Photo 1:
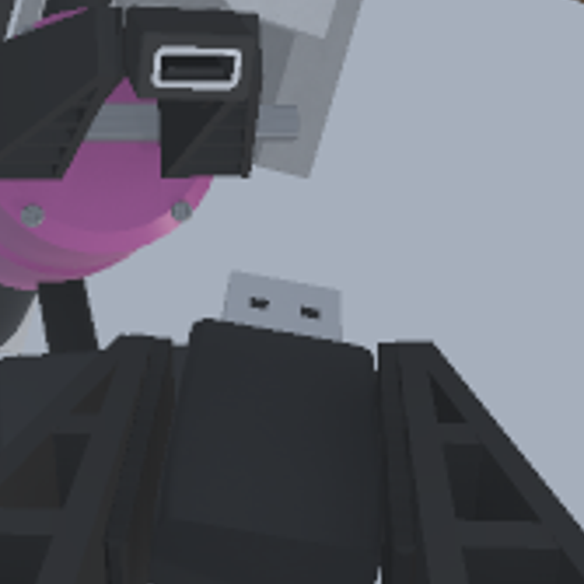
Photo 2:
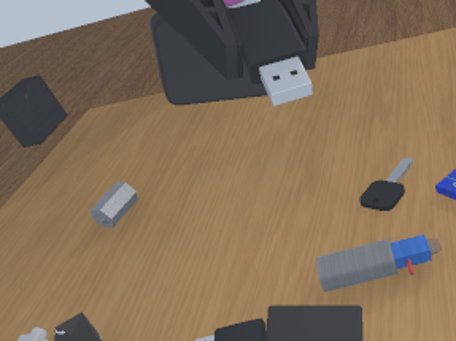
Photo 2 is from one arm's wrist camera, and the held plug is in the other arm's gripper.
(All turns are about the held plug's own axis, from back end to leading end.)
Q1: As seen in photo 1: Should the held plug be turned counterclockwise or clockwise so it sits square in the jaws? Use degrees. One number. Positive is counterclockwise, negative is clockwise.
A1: 11
